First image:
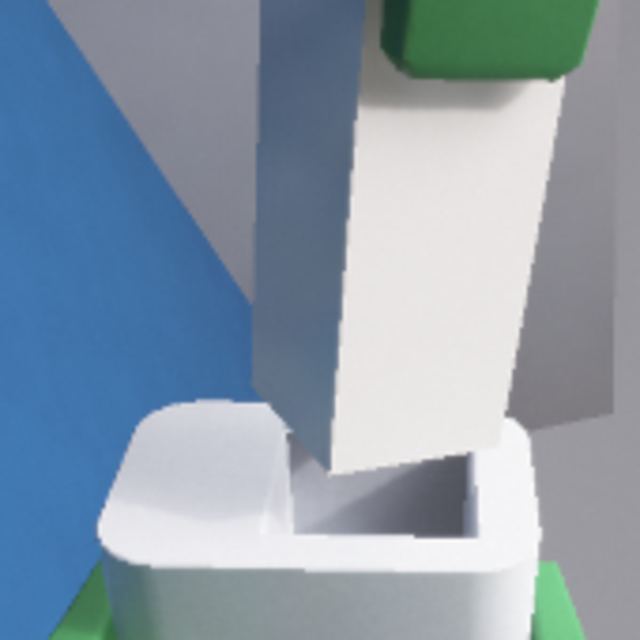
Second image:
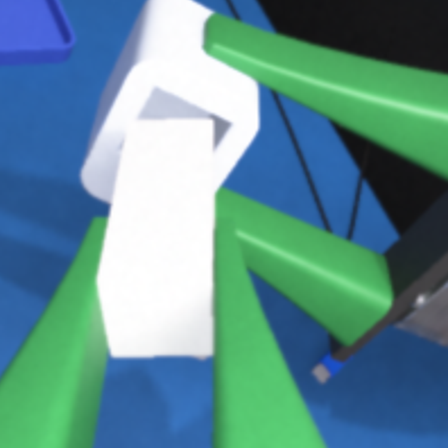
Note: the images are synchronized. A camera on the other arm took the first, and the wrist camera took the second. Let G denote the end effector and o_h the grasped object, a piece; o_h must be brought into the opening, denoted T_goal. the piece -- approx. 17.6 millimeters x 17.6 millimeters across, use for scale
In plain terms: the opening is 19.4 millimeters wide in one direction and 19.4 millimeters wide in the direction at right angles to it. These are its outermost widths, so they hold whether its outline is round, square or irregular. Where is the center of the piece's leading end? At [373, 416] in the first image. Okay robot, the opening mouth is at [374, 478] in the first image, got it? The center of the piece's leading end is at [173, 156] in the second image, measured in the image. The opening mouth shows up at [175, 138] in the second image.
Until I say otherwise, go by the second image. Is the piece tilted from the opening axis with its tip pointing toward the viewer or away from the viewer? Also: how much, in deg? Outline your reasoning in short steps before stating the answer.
Tip at [173, 156]
50 mm back along its center line: [159, 313]
If it were straight, that would be at [153, 334]
The difference has a component of 19.4 px toward the viewer
At about 3.75 px/mm, that's 19.4 / 3.75 = 5.2 mm
Its tail end leans asin(5.2 / 50) = 6° that way, so its tip points away from the viewer
Answer: Away, 6°
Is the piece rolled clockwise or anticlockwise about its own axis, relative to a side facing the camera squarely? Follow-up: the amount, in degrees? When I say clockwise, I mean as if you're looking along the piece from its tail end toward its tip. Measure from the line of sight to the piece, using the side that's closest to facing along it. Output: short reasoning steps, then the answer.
Across its tip, its midline runs from [133, 157] to [213, 156]
Square to the camera, that would run from [133, 152] to [212, 161]
So it's rolled about 8° anticlockwise
Answer: Anticlockwise, 8°
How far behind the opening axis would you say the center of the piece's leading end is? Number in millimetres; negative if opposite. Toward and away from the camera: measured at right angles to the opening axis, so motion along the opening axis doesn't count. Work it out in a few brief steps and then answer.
The second image: tip at [173, 156], opening at [175, 138]
The first image: tip at [373, 416], opening at [374, 478]
Let g be the gap along the axis, d the offset away from the second image's camera, and s the offset to the right in the second image
s ≈ 0.0 mm
In the second image it looks 4.0 mm out along the axis: 0.58 g + 0.82 d = 4.0
In the first image it looks 5.9 mm out along the axis: 0.86 g - 0.16 d - 0.49 s = 5.9
Solving: g = 6.9 mm, d = 0.0 mm
Answer: 0.0
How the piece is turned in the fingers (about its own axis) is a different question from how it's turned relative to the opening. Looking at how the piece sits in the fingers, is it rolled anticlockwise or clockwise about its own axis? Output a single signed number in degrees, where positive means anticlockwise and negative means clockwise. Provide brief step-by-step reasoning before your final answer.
Across its tip, its midline runs from [133, 157] to [213, 156]
Square in the fingers, that would run from [133, 156] to [213, 156]
So it's rolled about 1° anticlockwise
Answer: +1
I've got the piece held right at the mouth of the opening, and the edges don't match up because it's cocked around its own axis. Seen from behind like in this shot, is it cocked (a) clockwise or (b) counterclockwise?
b
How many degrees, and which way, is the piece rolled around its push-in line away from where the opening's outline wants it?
30° counterclockwise.
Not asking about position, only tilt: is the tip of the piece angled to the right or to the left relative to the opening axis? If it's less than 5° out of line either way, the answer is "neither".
neither
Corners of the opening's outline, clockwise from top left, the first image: [286, 428], [469, 432], [473, 535], [265, 530]
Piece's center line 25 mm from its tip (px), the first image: [401, 137]
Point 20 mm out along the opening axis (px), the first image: [371, 280]
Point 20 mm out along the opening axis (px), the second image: [168, 195]
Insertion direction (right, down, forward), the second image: [0.02, -0.74, 0.67]
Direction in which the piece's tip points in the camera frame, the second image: [-0.01, -0.67, 0.74]
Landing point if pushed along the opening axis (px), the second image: [175, 138]
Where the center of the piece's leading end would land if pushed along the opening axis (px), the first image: [374, 478]
